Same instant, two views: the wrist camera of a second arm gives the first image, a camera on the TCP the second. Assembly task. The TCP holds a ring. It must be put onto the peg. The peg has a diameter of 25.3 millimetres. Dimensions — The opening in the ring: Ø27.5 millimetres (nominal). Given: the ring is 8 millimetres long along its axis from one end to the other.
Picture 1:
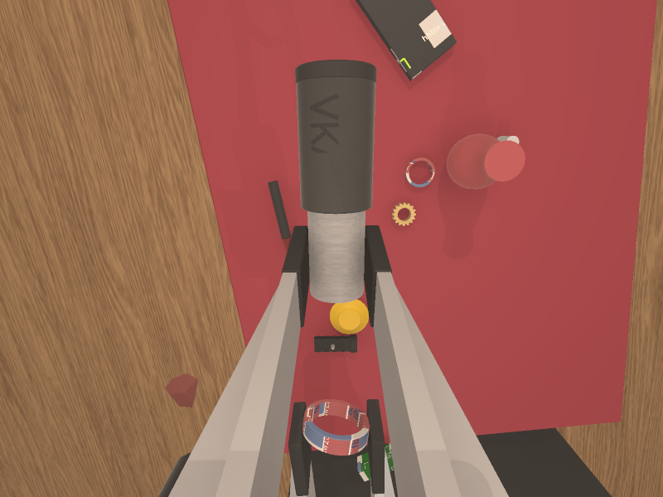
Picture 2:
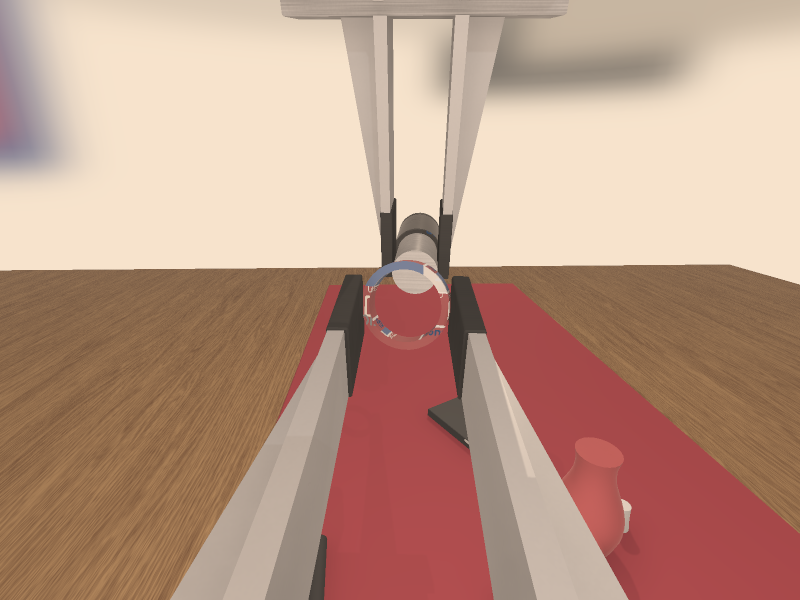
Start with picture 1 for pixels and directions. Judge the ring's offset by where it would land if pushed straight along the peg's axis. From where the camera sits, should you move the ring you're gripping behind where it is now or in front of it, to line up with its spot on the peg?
Behind
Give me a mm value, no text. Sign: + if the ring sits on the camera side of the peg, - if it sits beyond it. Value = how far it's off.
10
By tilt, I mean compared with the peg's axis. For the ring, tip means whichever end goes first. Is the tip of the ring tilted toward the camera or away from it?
away
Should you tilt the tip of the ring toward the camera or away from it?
toward
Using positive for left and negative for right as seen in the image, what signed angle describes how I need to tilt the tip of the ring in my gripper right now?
9°
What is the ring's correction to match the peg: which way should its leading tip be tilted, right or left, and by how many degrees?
Left, 9 degrees
